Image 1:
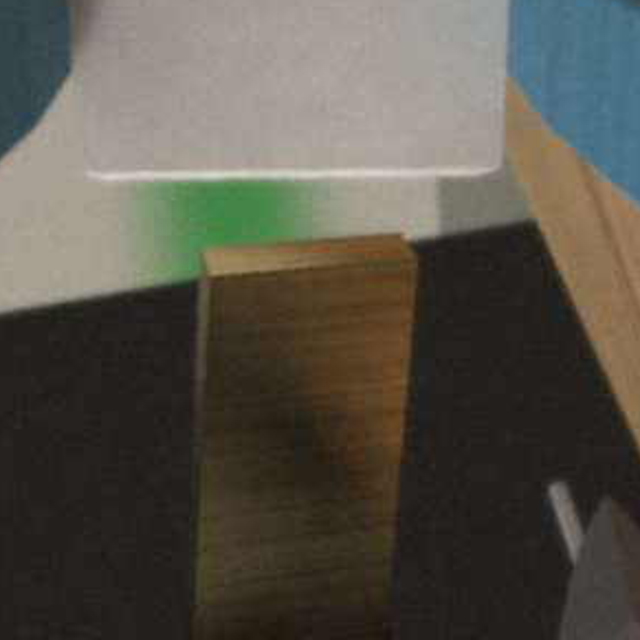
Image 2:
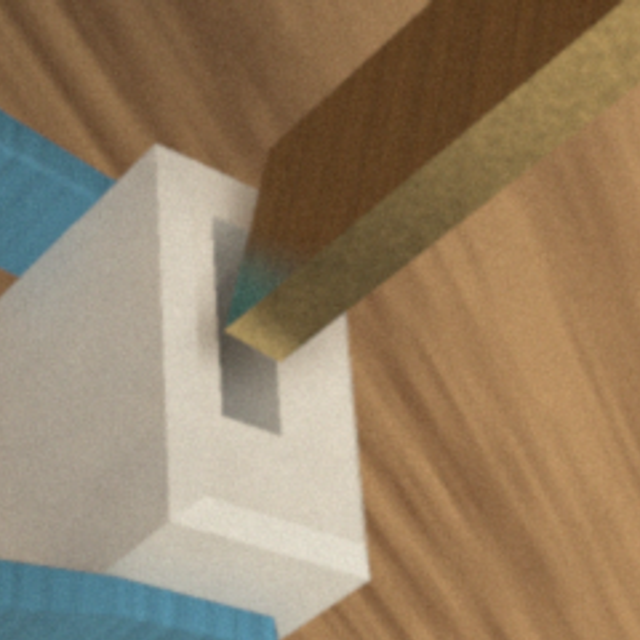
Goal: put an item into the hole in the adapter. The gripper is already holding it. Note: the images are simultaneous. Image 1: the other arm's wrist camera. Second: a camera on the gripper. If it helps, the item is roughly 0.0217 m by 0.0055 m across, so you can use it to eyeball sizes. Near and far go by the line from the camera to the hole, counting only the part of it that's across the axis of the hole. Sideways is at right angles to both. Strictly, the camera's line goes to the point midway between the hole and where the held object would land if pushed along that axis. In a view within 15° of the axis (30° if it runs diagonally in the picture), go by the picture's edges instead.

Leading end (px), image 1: [309, 252]
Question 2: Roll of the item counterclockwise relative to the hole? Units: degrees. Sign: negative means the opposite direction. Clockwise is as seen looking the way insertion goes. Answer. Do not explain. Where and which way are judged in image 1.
-13
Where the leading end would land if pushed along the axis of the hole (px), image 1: [308, 169]
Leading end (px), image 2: [273, 253]
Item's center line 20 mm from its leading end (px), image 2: [411, 137]
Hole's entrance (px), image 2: [246, 324]
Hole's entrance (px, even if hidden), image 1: [305, 150]
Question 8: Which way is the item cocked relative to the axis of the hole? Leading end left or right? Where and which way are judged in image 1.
Right
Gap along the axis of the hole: 9.6 mm
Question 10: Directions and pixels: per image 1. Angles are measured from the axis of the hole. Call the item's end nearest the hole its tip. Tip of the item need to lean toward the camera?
Yes
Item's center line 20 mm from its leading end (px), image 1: [298, 420]
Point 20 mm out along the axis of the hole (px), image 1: [306, 317]
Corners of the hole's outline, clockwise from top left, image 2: [211, 214], [268, 240], [282, 436], [221, 415]
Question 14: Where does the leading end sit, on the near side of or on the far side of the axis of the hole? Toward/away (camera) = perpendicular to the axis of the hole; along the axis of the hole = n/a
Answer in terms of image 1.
Near side
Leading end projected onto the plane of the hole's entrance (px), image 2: [211, 308]
